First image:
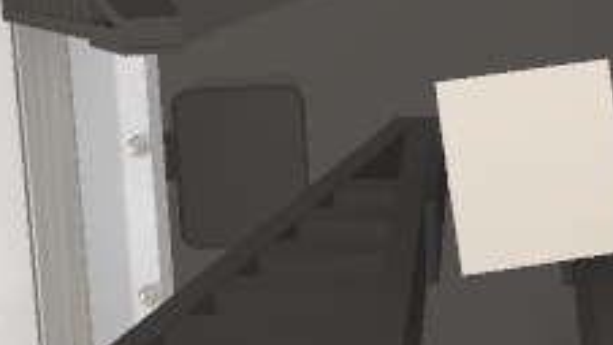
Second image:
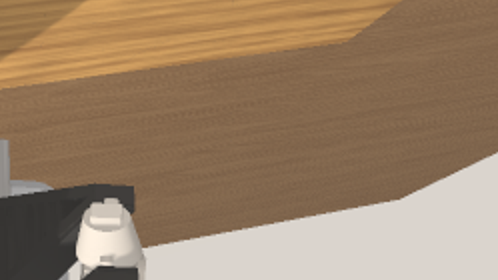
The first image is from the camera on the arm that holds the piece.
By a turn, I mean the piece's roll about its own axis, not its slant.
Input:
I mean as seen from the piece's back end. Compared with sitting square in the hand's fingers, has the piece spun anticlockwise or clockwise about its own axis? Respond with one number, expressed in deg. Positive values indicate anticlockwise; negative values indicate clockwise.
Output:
8
